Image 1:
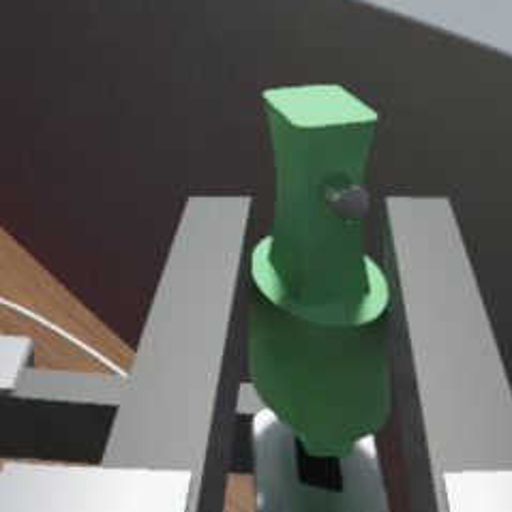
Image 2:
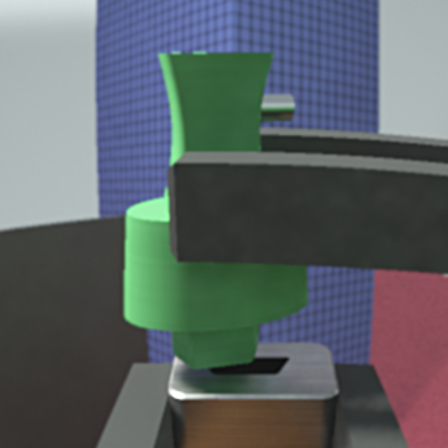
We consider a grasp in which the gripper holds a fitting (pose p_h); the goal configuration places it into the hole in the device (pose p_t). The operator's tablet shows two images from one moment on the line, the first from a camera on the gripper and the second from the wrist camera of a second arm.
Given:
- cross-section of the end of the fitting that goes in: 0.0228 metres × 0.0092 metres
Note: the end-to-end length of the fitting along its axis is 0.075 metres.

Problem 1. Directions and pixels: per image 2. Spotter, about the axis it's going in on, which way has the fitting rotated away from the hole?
Counterclockwise
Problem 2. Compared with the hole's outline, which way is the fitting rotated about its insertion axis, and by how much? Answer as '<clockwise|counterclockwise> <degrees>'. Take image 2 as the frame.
counterclockwise 15
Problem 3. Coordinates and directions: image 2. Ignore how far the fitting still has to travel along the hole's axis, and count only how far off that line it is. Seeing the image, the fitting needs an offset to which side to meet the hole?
The right
